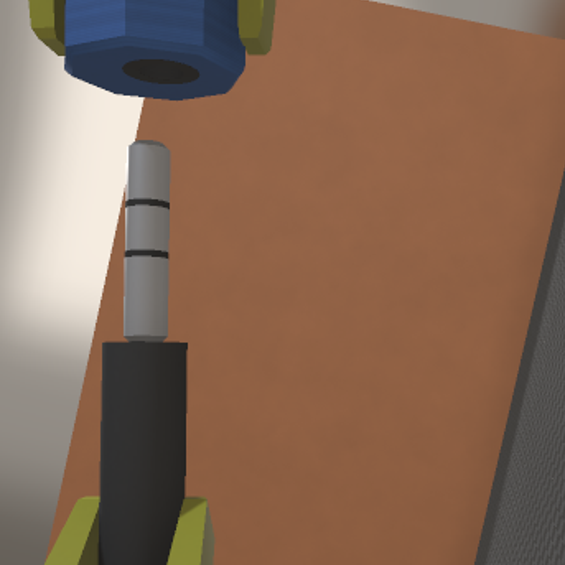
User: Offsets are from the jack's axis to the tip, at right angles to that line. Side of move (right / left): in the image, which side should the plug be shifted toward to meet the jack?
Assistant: Right
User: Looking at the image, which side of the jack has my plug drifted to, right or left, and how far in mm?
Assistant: Left, 1.7 mm
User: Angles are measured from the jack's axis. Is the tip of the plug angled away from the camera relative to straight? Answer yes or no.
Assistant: yes
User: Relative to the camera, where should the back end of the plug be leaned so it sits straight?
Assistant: Away from the camera
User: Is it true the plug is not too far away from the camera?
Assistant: No
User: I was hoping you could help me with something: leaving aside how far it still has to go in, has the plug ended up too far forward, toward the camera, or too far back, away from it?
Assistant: back
